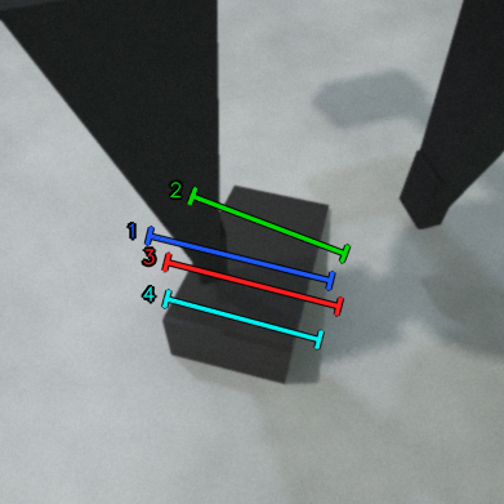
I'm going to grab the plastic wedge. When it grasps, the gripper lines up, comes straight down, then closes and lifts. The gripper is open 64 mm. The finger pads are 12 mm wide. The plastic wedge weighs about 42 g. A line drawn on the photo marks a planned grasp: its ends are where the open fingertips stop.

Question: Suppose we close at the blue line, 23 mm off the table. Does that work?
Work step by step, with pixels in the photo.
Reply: Open fingertips: (149, 235) and (330, 280)
Way in: clear.
Between the pads: nothing. They close 4 mm short of it.
Answer: No
